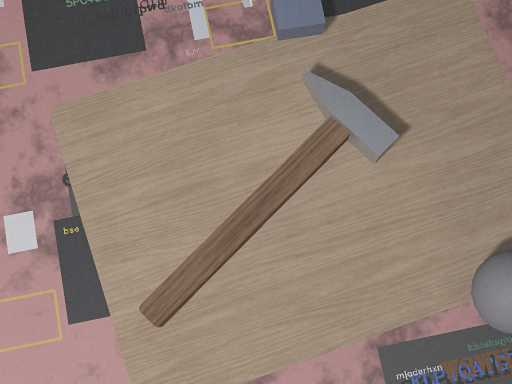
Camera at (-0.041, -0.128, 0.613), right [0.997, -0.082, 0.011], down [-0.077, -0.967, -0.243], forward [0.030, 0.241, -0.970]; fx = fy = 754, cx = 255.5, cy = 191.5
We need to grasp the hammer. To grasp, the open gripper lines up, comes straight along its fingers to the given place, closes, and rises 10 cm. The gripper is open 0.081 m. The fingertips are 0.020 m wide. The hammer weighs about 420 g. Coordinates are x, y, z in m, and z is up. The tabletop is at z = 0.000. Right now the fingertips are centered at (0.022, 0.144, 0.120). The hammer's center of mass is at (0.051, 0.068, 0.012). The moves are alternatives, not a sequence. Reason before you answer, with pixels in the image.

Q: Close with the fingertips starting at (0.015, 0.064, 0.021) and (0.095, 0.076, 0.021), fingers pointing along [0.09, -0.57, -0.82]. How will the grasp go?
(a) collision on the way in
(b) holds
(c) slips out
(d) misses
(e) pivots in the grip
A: Open fingertips: (297, 136) and (391, 115)
Their height above the table: 0.021 m
Way in: clear.
The fingers overlap it by 0.011 m from their tips.
They meet a corner or a slope.
That's too steep for friction to hold.
Answer: c

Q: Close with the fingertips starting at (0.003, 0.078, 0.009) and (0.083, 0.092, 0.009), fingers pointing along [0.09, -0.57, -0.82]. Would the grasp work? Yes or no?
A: Open fingertips: (280, 125) and (372, 104)
Their height above the table: 0.009 m
Way in: clear.
The fingers overlap it by 0.026 m from their tips.
Width at the pads: 0.038 m
Once gripped, the pads press on it about 5° from head-on.
Weight: about 420 g
Center of mass: (338, 132)
The pads can hold that.
Answer: Yes

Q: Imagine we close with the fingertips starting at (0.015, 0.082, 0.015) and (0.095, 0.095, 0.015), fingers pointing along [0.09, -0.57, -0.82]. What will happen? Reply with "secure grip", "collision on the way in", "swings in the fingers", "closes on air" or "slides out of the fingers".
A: Open fingertips: (294, 118) and (387, 96)
Their height above the table: 0.015 m
Way in: clear.
The fingers overlap it by 0.019 m from their tips.
Width at the pads: 0.036 m
Once gripped, the pads press on it about 5° from head-on.
Weight: about 420 g
Center of mass: (338, 132)
The pads can hold that.
Answer: secure grip
